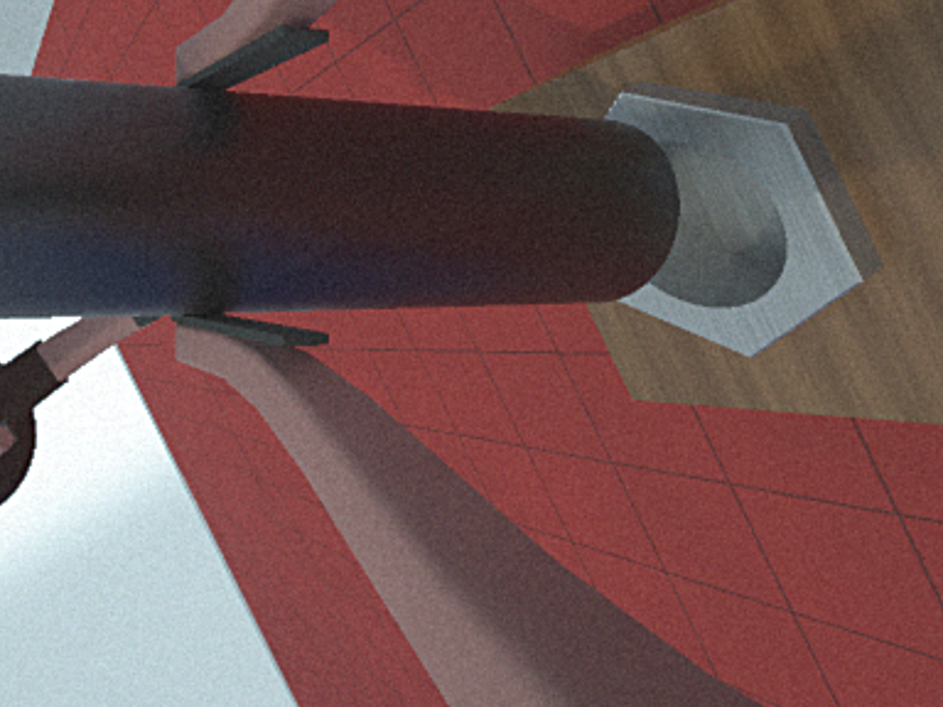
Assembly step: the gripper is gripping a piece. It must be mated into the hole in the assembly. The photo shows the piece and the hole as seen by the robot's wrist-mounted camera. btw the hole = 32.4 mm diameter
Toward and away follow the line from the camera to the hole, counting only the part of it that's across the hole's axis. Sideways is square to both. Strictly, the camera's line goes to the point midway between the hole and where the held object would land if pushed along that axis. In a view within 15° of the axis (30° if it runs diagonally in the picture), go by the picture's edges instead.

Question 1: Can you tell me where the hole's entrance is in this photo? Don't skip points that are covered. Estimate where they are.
(685, 226)
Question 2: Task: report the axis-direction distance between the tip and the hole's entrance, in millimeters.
13.9
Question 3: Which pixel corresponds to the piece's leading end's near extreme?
(672, 168)
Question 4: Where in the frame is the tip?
(592, 211)
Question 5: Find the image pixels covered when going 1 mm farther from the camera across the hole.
4.7
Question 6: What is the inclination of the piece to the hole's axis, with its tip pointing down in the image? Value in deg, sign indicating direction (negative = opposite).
+23
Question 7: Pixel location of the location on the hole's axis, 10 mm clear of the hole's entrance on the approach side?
(646, 250)
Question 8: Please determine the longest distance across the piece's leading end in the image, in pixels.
184
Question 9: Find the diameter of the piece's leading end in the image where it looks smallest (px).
156
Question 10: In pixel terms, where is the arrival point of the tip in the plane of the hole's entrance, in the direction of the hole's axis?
(646, 179)
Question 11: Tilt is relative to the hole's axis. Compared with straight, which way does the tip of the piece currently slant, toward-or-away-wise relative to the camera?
Away from the camera
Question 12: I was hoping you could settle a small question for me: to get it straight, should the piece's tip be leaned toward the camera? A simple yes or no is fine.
Yes
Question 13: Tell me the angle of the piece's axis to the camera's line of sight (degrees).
42
